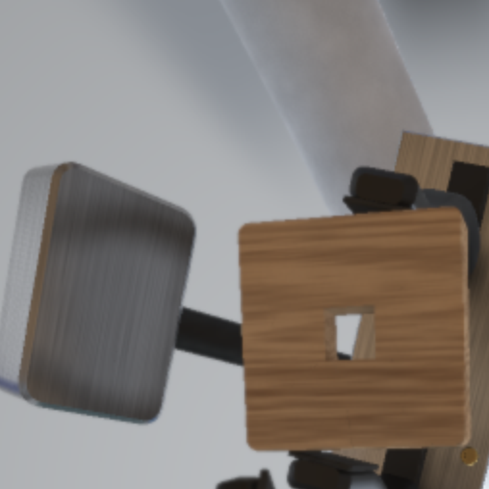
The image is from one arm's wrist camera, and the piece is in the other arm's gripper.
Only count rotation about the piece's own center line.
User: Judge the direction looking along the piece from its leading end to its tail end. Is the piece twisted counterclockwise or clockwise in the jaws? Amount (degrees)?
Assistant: Counterclockwise, 15 degrees
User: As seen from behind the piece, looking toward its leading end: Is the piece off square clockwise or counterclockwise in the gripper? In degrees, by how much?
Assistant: Clockwise, 15 degrees
